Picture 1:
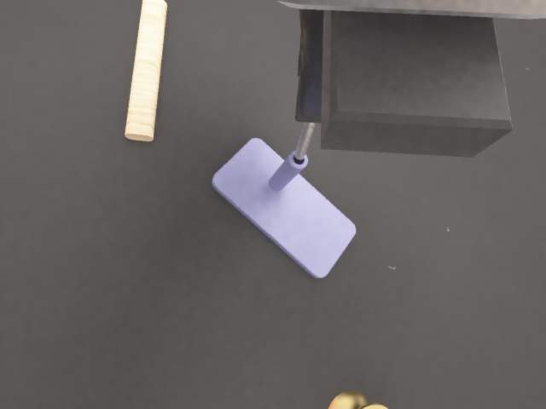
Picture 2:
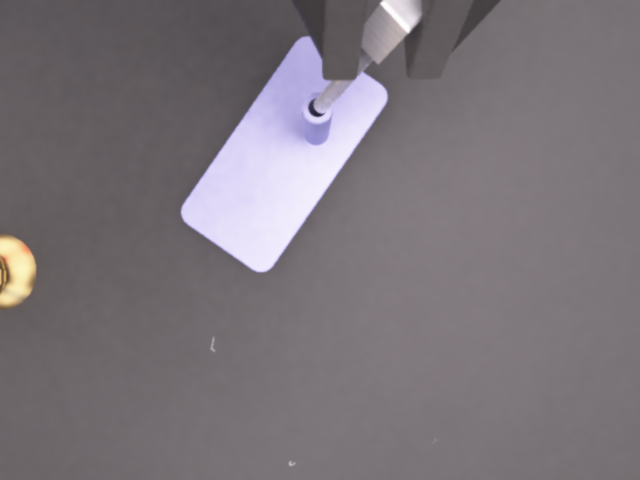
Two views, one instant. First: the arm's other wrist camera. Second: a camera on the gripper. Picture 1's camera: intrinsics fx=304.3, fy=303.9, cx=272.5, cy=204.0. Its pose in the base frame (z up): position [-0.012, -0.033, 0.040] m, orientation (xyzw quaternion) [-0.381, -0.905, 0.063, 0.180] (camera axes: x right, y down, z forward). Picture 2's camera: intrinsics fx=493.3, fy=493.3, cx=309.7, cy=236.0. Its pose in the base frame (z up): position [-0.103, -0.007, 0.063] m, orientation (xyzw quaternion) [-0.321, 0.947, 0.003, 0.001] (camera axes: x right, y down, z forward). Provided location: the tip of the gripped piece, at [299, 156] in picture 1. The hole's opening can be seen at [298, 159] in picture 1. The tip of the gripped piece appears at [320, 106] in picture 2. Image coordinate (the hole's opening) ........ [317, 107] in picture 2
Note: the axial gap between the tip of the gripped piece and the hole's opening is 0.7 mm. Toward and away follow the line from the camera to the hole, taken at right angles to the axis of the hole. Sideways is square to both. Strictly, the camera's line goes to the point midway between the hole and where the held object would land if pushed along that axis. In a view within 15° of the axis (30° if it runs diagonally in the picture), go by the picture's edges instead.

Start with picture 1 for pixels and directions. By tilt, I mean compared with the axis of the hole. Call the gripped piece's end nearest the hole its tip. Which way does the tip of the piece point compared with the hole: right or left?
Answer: Right
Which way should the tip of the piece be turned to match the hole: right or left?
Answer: Left
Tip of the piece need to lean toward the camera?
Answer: No
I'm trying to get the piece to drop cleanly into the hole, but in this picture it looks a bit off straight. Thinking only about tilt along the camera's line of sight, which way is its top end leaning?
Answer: Away from the camera
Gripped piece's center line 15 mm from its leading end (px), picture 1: [307, 130]
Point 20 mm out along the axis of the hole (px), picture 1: [317, 138]
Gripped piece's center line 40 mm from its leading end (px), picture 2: [385, 30]
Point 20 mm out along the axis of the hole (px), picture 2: [318, 86]
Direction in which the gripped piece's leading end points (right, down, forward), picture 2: [-0.31, 0.14, 0.94]
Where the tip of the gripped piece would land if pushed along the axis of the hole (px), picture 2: [320, 107]
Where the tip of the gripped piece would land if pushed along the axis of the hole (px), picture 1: [298, 157]
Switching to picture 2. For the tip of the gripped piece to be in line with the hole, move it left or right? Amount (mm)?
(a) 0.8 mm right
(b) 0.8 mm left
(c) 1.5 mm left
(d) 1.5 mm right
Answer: b
